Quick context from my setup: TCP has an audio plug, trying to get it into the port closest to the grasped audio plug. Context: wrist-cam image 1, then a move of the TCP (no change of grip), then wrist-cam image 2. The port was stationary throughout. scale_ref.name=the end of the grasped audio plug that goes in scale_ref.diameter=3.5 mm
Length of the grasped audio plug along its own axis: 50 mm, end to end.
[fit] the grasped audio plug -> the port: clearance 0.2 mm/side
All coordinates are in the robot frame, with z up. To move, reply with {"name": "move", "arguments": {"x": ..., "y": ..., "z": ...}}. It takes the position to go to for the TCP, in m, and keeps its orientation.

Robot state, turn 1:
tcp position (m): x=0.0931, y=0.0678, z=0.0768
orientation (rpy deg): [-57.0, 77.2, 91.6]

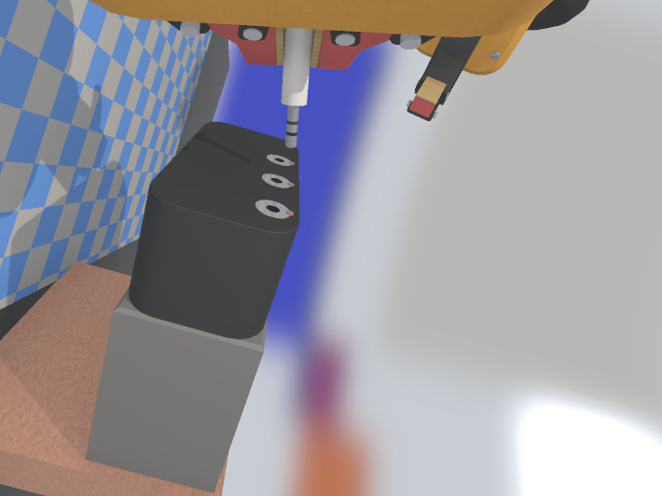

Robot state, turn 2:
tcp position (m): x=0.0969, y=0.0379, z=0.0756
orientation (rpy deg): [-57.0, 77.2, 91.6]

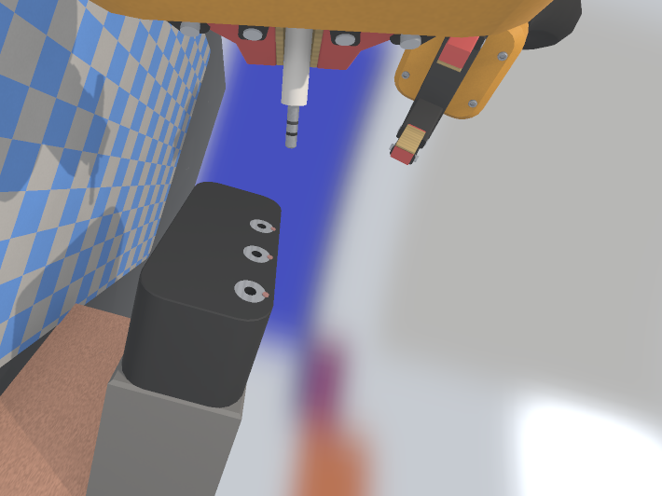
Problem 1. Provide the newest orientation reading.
[-57.0, 77.2, 91.6]

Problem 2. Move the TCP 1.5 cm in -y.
{"name": "move", "arguments": {"x": 0.0969, "y": 0.0229, "z": 0.0756}}
